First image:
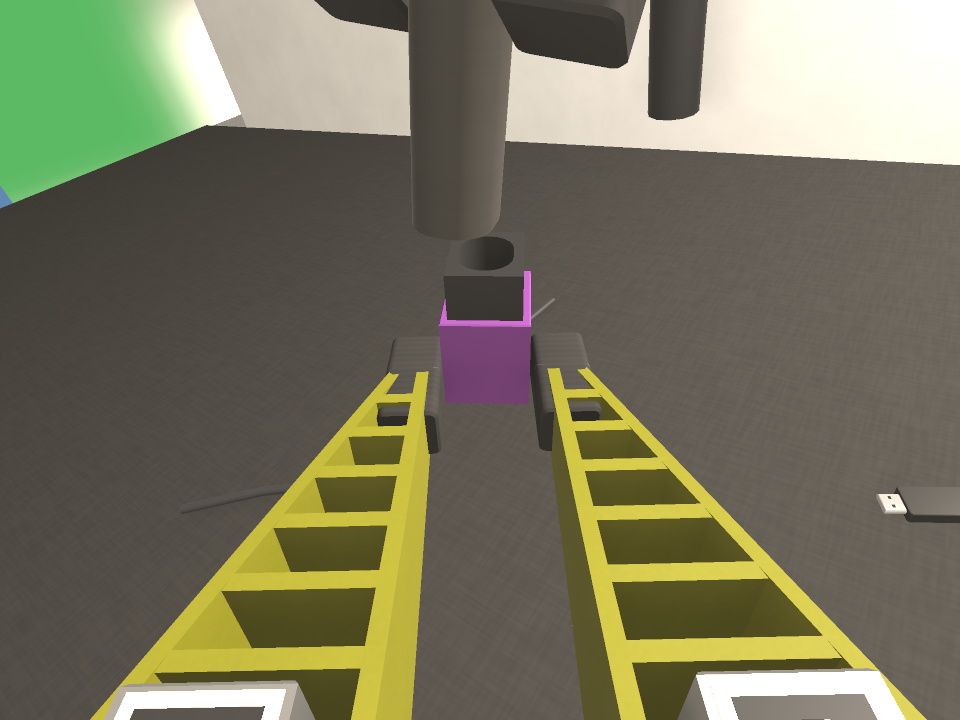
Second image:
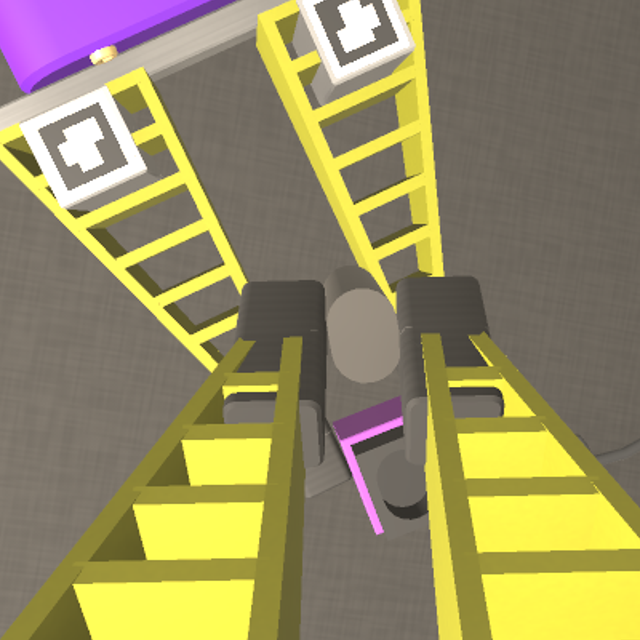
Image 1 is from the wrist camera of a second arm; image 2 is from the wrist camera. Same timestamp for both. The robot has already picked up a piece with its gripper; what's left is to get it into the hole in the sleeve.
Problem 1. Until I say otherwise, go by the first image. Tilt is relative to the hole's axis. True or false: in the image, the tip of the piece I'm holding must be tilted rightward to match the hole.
True

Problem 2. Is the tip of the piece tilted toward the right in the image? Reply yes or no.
no

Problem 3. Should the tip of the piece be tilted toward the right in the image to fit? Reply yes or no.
yes

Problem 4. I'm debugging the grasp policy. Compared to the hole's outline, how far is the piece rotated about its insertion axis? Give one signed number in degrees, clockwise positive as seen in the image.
11°

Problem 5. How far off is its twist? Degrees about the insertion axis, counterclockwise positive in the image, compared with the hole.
-11

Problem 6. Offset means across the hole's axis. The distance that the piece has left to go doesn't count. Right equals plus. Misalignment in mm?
-3.9 mm

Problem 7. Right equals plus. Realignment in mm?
3.9 mm

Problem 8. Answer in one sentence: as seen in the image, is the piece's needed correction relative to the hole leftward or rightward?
Its needed correction is rightward.

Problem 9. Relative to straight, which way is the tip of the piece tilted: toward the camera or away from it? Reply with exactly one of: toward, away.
toward

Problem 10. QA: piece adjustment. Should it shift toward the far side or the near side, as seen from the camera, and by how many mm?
Far side, 37.3 mm

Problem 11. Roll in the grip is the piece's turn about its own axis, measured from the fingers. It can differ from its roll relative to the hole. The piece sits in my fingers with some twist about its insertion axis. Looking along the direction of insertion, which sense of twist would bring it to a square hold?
Clockwise
